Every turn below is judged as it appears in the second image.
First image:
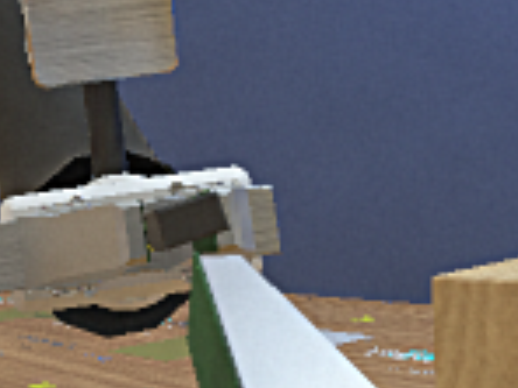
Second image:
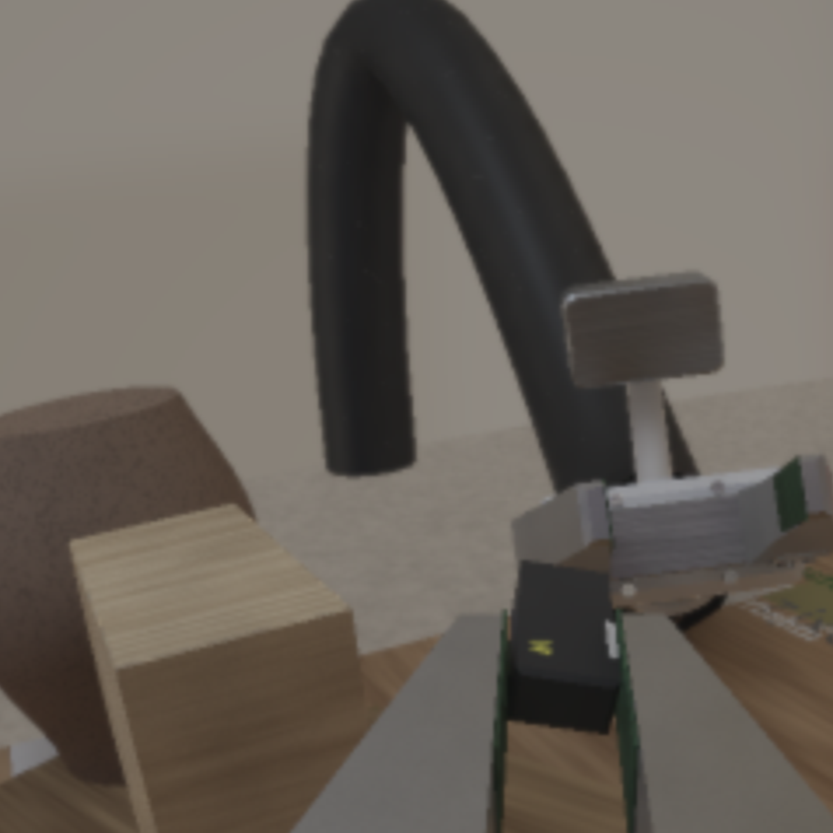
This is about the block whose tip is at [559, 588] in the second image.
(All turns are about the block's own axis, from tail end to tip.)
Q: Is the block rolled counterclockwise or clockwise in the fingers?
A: Clockwise
